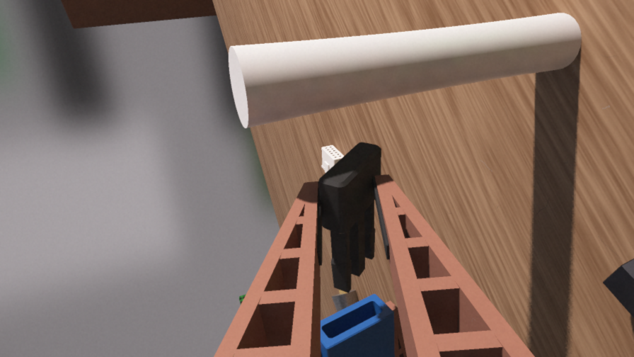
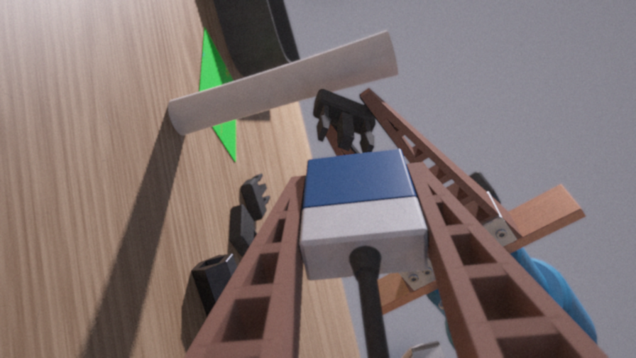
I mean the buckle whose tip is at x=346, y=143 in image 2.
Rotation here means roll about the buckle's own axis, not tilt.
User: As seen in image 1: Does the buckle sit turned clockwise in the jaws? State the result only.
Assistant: Yes
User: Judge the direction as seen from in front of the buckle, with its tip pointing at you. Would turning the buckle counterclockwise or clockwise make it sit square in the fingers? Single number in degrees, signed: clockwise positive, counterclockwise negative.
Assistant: 31
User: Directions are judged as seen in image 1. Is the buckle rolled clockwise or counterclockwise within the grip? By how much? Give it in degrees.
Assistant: Clockwise, 31°
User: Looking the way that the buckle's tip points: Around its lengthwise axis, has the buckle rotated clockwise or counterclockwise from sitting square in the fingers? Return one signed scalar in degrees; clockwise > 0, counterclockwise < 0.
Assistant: 31
